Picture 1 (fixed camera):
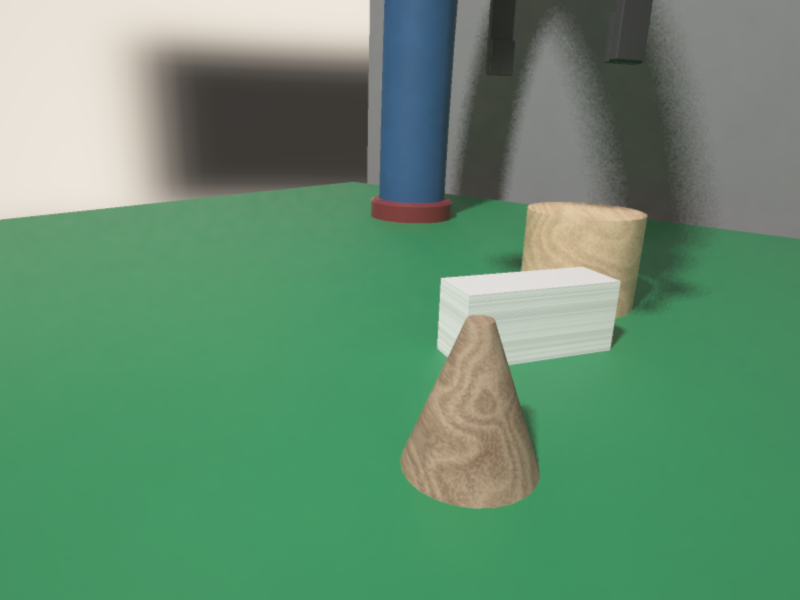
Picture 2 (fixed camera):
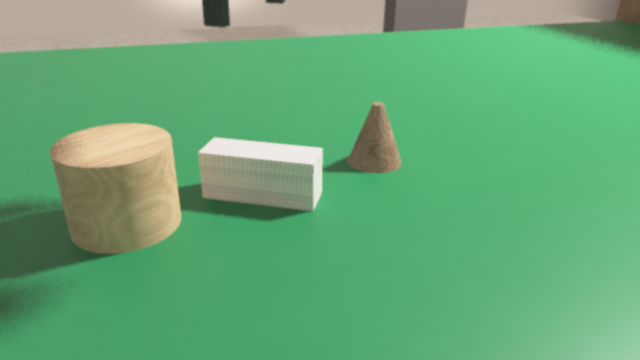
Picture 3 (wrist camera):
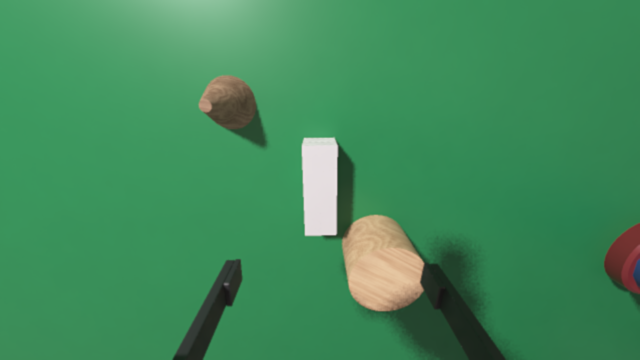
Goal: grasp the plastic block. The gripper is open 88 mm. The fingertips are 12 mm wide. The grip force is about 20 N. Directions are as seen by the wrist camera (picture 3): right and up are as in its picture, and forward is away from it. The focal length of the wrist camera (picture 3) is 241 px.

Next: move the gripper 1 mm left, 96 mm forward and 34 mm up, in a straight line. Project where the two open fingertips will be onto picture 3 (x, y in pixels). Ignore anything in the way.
(275, 190) and (374, 192)

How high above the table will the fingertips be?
27 mm

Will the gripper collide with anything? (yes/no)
no

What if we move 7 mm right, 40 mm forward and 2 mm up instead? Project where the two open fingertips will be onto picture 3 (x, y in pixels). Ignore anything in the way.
(273, 243) and (406, 246)

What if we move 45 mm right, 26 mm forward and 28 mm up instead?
(331, 206) and (477, 210)

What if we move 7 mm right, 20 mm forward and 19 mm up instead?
(266, 222) and (419, 225)

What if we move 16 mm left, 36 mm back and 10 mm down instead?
(158, 338) and (418, 341)

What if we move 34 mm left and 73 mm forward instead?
(228, 235) and (339, 237)

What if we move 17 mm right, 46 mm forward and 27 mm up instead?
(289, 204) and (418, 207)

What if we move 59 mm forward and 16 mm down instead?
(268, 261) and (387, 263)
